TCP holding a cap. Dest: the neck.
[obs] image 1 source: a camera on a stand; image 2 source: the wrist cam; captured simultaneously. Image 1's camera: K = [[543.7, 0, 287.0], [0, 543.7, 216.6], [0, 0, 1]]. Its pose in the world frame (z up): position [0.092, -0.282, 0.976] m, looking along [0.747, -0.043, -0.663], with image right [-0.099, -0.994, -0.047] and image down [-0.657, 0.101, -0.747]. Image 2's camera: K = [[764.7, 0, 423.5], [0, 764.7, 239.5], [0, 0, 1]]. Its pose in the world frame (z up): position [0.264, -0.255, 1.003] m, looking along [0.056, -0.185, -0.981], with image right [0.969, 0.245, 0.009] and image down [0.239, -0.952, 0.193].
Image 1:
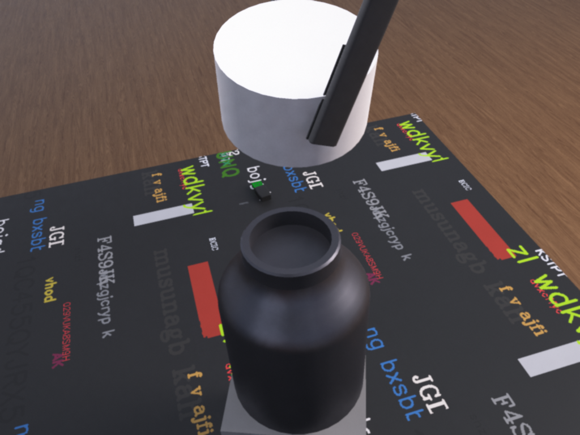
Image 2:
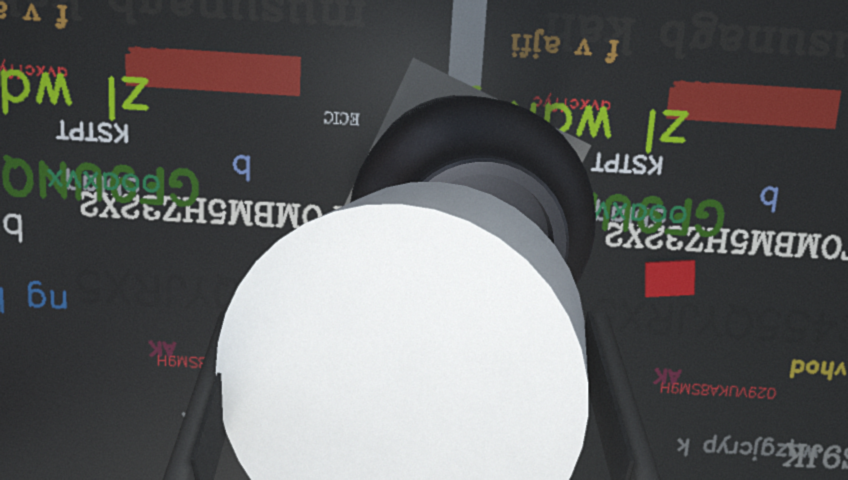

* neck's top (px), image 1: (290, 238)
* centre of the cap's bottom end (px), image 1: (294, 114)
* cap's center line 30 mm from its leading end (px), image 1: (295, 49)
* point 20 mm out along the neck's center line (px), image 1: (288, 208)
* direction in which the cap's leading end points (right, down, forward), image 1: [-0.01, 0.61, 0.79]
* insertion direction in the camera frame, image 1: [0.05, 0.75, 0.66]
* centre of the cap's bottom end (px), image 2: (431, 330)
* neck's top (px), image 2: (482, 246)
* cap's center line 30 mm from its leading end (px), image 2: (396, 388)
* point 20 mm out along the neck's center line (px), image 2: (488, 261)
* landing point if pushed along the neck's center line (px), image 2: (426, 244)
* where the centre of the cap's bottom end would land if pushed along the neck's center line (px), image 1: (300, 259)

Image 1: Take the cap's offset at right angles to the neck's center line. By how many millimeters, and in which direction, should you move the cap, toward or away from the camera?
15.7 mm away from the camera

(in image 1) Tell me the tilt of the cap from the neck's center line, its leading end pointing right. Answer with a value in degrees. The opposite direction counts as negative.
-2.7

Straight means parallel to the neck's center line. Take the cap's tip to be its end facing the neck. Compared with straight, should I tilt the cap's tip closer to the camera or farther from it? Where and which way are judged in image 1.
Closer to the camera.

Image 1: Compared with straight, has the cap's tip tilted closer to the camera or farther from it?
Farther from the camera.
